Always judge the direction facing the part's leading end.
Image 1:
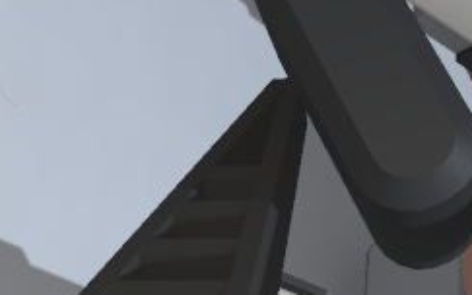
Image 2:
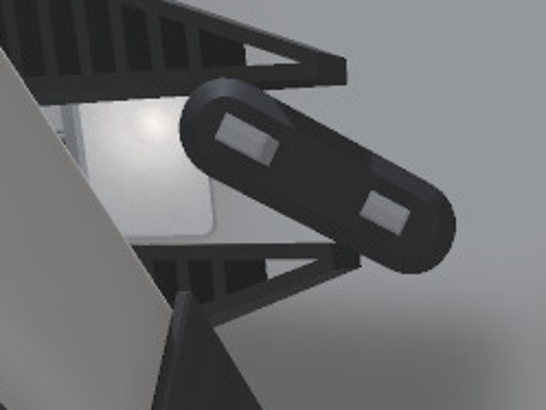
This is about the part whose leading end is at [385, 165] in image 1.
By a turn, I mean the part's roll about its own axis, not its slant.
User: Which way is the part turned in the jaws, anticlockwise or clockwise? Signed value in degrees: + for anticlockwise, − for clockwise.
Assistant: -29
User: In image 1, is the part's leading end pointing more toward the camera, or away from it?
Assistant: Away
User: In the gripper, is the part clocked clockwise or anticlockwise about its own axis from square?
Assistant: Clockwise
